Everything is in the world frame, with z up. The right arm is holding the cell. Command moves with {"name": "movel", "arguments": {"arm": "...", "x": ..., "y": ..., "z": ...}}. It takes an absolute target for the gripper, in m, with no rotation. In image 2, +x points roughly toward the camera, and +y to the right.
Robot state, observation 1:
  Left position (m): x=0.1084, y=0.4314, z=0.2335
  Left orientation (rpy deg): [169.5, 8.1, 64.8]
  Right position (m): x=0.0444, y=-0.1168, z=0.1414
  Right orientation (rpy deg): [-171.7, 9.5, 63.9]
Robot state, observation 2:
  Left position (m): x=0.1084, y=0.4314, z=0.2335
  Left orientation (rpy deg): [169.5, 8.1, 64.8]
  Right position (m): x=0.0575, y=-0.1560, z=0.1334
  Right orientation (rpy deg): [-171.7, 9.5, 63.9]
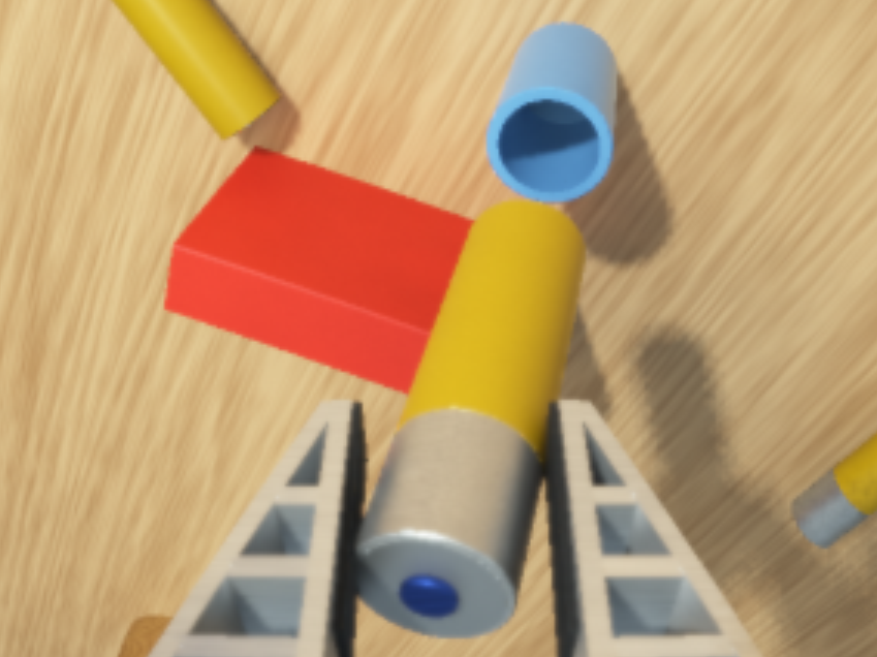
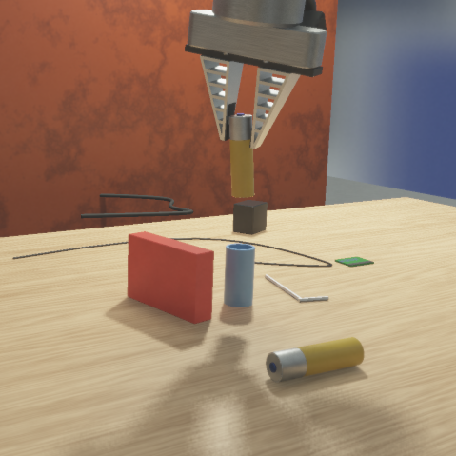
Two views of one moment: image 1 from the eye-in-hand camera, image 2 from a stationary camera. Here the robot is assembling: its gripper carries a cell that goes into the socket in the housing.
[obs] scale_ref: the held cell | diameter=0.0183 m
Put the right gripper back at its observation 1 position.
{"name": "movel", "arguments": {"arm": "right", "x": 0.0444, "y": -0.1168, "z": 0.1414}}
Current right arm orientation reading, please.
[-171.7, 9.5, 63.9]
